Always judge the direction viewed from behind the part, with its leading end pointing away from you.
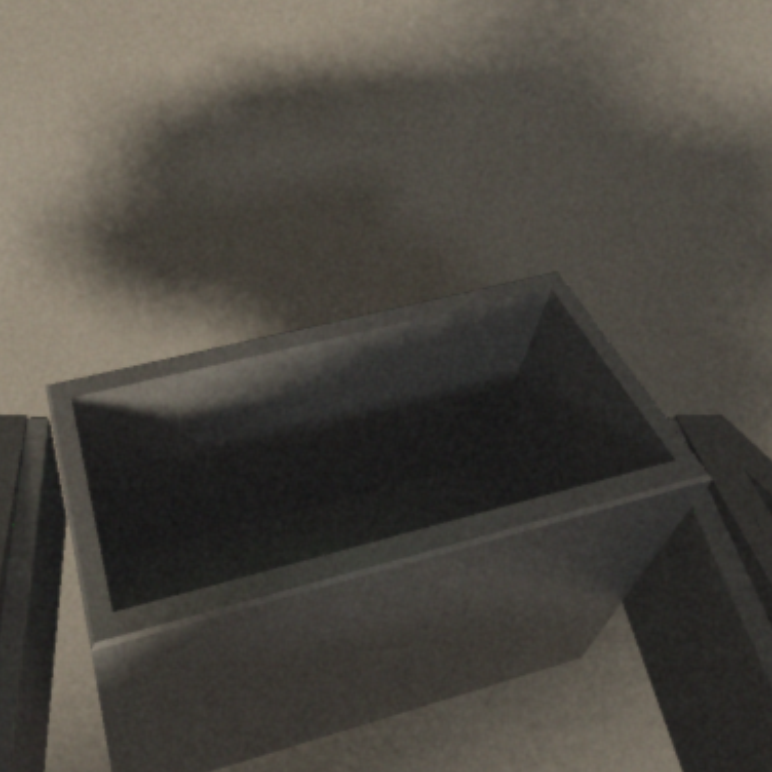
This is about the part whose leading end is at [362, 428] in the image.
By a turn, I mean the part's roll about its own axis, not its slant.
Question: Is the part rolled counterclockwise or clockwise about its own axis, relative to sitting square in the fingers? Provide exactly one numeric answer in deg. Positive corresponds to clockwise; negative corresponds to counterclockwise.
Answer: 15
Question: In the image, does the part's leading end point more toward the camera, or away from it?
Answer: toward
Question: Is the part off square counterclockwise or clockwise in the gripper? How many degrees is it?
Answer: clockwise, 15°
